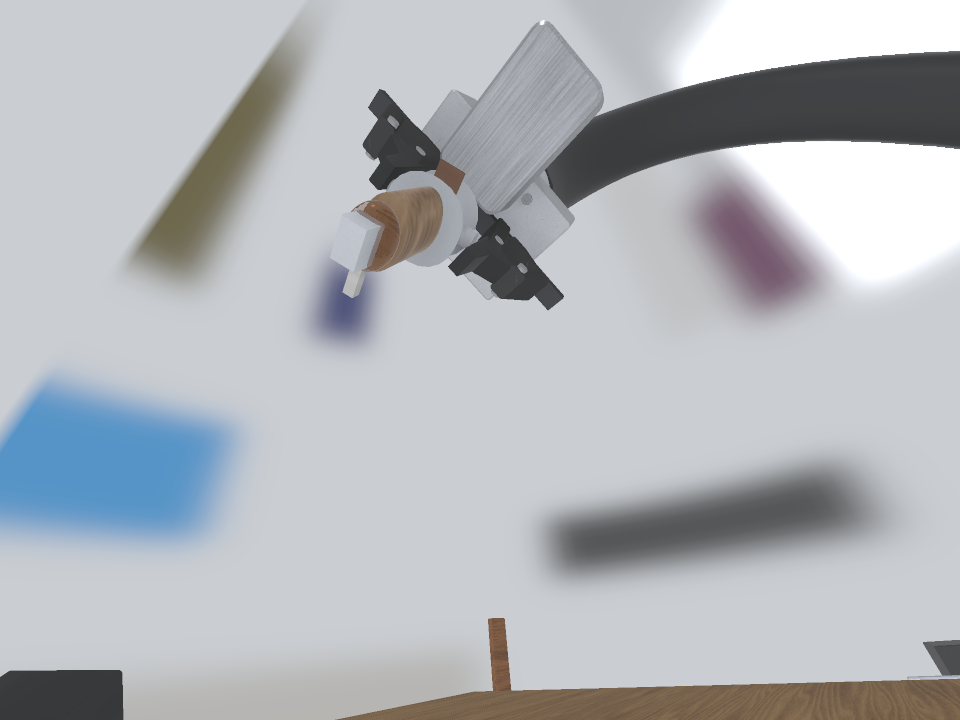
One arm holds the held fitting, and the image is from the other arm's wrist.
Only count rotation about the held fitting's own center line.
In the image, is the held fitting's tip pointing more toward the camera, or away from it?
Toward

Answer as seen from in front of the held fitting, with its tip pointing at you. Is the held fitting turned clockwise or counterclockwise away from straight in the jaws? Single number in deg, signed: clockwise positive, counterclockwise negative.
-17.3

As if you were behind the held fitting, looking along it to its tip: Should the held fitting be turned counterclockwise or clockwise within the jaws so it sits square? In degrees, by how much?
17.3° counterclockwise
